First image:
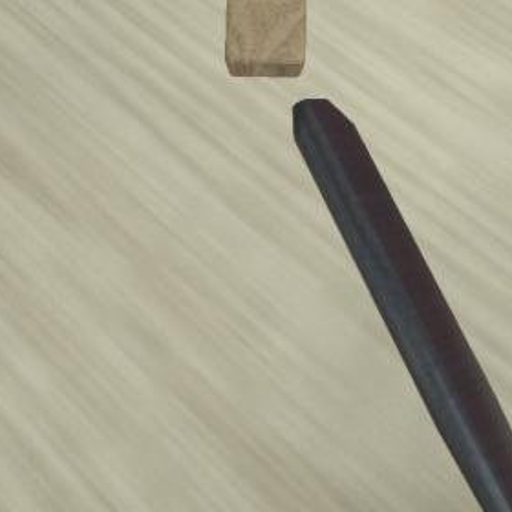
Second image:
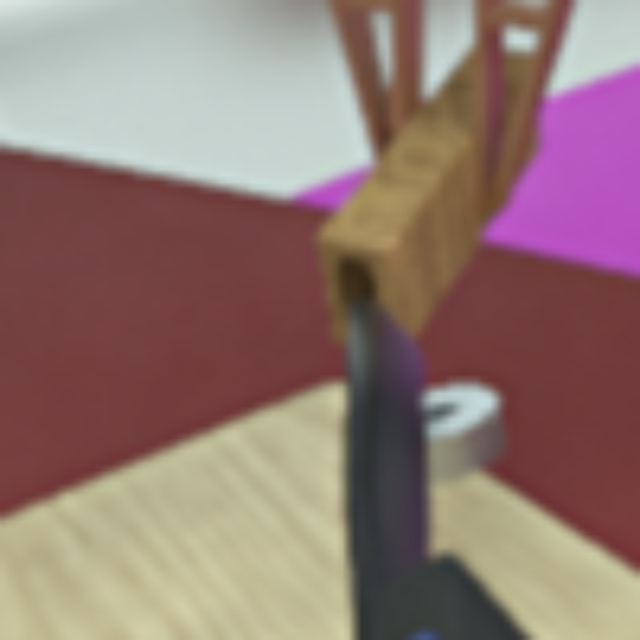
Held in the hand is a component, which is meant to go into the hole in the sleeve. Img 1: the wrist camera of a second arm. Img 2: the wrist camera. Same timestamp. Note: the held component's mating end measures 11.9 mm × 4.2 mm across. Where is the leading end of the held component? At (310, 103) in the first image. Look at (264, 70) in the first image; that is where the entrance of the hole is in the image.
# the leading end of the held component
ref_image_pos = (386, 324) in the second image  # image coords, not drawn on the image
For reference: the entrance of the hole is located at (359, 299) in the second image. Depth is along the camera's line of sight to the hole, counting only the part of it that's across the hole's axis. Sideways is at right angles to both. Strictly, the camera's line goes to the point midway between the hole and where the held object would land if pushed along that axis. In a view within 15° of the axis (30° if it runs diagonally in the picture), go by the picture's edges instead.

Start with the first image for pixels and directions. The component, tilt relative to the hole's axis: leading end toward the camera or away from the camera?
Away
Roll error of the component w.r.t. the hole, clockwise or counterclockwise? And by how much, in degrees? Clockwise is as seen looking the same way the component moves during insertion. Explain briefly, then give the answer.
Across its leading end, its midline runs from (303, 109) to (318, 98)
Matched to the hole, that would run from (301, 108) to (319, 99)
So it's rolled about 34° counterclockwise
So: Counterclockwise, 34 degrees
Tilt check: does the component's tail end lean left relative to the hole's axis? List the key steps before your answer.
Leading end at (310, 103)
30 mm back along its center line: (425, 329)
If it were straight, that would be at (306, 353)
The difference has a component of 114.2 px right
At about 8.52 px/mm, that's 114.2 / 8.52 = 13.4 mm
Its tail end leans asin(13.4 / 30) = 27° that way, so its leading end points left
So: No
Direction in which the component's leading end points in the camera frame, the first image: [-0.42, -0.83, 0.37]
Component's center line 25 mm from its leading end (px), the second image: (387, 429)
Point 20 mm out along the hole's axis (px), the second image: (283, 404)
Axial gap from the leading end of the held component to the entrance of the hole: 4.1 mm
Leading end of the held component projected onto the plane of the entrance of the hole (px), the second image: (401, 303)
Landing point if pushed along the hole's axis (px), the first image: (311, 70)
